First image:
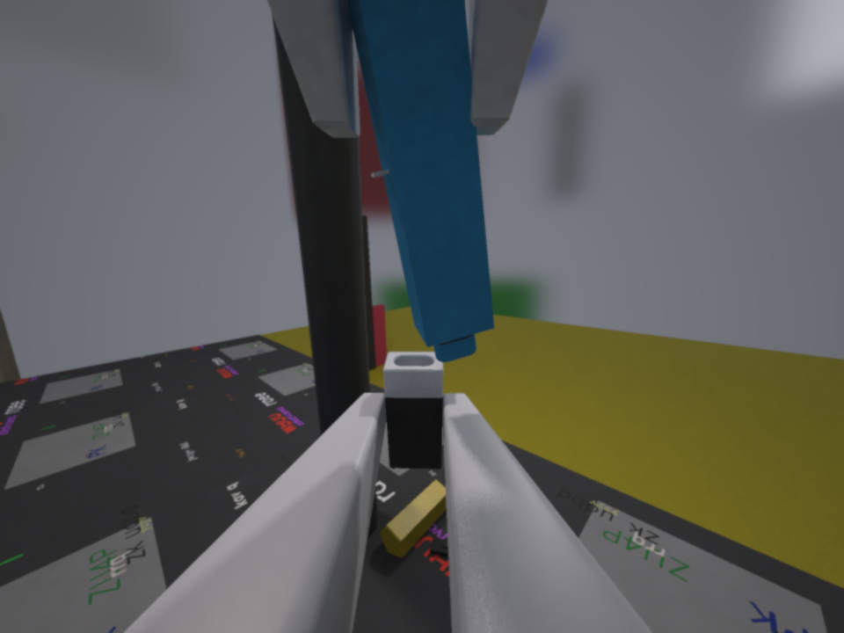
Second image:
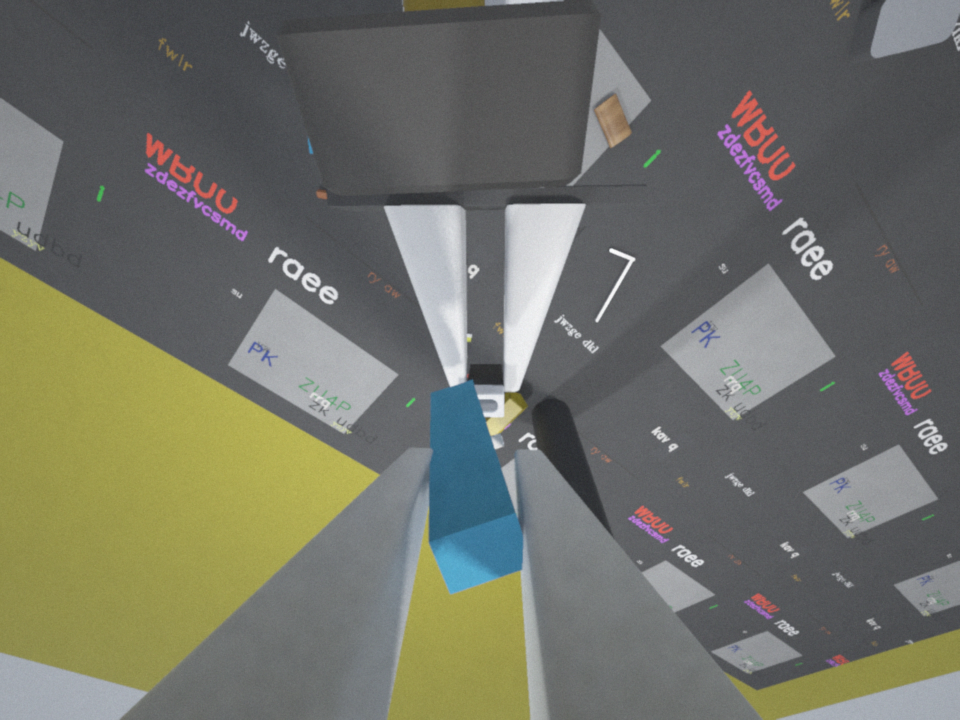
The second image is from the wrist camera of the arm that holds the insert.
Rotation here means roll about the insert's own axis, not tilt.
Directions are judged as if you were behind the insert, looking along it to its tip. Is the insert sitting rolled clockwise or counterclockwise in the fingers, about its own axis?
counterclockwise
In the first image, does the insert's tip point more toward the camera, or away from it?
away
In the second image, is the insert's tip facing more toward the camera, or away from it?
away
